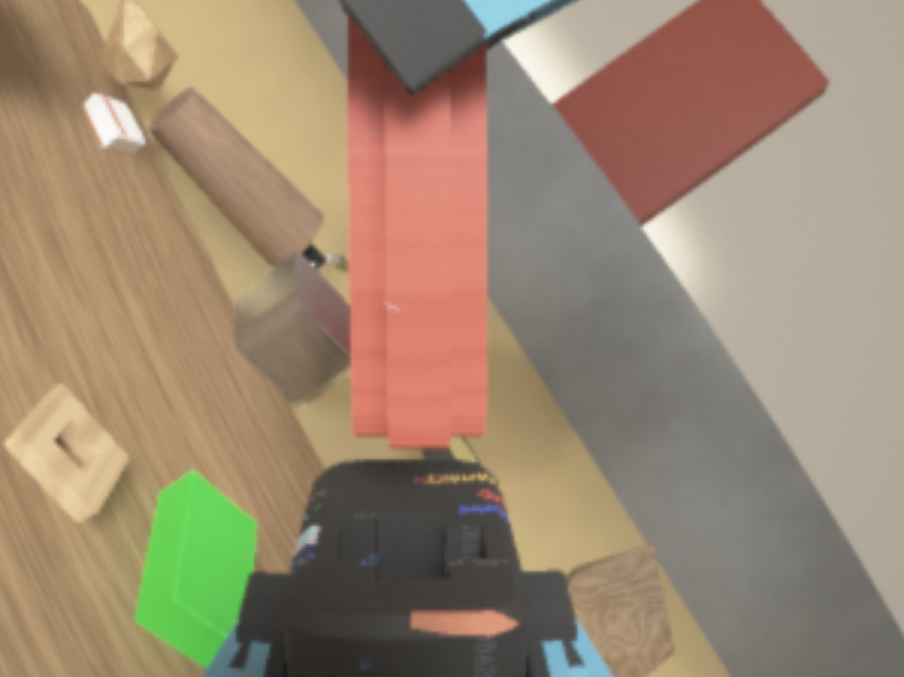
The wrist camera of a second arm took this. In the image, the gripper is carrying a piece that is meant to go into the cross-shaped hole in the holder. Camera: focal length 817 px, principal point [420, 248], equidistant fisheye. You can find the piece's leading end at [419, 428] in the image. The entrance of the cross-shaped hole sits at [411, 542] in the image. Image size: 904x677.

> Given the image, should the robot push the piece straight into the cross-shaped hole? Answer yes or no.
No. Tilt the piece's rear end 2° closer to the camera, pivoting on its tip. Shift the piece 1.1 mm left and 10.0 mm closer to the camera. Then guide it straight in.
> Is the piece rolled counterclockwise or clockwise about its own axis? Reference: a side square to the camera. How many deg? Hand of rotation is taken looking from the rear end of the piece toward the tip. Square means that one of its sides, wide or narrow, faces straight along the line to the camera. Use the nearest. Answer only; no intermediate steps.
0°
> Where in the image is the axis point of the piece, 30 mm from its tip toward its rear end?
[418, 193]
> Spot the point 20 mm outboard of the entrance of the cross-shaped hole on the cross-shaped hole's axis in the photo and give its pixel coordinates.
[410, 387]
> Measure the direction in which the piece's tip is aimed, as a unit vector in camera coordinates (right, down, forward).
[0.01, 1.00, 0.10]
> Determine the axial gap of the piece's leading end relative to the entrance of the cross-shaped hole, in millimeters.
11.3 mm
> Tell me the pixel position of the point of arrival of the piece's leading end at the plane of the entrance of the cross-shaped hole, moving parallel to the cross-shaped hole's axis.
[419, 507]
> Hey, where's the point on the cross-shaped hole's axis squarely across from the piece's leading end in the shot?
[410, 458]
